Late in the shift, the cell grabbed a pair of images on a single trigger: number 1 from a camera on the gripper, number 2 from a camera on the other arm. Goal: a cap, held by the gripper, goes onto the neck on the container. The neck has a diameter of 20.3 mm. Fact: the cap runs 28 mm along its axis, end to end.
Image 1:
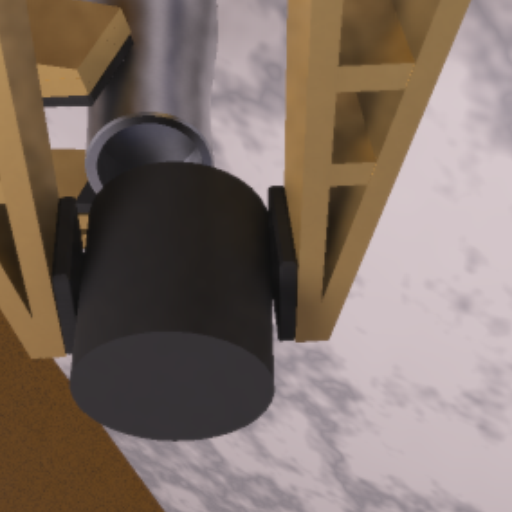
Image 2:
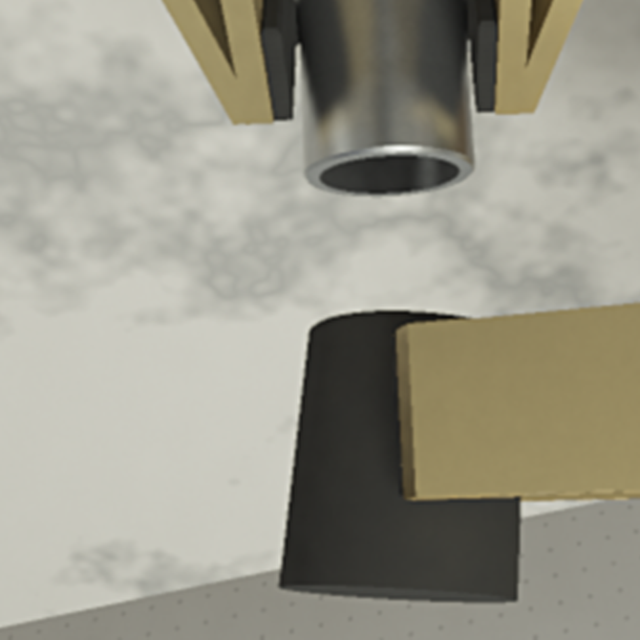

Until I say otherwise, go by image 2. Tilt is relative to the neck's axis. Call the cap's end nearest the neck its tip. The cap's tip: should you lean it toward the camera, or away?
toward
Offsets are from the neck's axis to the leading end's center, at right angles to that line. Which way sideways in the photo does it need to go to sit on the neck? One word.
left
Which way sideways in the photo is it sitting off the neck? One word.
right
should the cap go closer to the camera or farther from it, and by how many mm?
closer to the camera, 5.1 mm
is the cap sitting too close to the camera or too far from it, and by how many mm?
too far from the camera, 5.1 mm
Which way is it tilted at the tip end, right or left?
right
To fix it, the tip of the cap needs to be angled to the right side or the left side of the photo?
It needs to be angled to the left side.
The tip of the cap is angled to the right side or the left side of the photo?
It is angled to the right side.
